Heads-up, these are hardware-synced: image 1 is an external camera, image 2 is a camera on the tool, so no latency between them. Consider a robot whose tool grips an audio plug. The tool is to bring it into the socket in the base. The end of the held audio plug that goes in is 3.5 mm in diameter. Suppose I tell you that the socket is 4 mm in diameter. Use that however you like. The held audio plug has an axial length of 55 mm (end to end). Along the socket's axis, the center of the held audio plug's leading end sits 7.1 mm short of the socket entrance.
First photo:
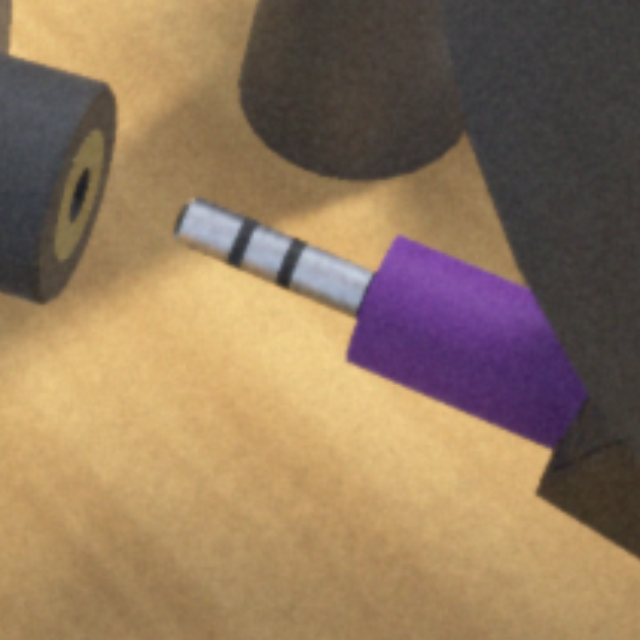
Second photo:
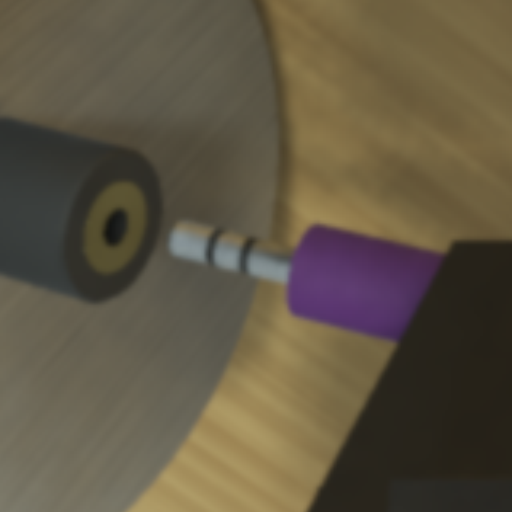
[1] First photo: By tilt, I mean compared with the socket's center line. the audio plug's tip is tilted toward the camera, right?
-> yes
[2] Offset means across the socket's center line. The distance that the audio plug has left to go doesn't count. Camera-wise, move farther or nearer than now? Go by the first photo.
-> Nearer
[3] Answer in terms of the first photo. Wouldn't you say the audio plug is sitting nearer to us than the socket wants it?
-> No
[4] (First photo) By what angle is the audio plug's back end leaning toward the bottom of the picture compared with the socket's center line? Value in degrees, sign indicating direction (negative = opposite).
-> 6
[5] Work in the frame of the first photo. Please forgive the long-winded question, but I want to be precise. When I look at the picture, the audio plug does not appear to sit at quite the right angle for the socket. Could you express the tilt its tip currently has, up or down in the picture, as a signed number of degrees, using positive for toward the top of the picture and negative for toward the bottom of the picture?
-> +6°
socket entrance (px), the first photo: (79, 195)
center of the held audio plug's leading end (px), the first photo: (180, 217)
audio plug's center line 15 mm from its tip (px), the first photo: (386, 304)
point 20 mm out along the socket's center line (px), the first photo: (360, 278)
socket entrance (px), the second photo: (115, 227)
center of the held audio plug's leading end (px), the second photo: (174, 236)
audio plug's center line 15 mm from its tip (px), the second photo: (317, 272)
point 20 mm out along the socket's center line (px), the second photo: (290, 277)
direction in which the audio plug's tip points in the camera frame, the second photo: [-0.95, -0.23, 0.19]
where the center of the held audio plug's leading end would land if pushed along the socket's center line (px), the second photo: (115, 219)
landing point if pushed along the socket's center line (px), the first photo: (83, 188)
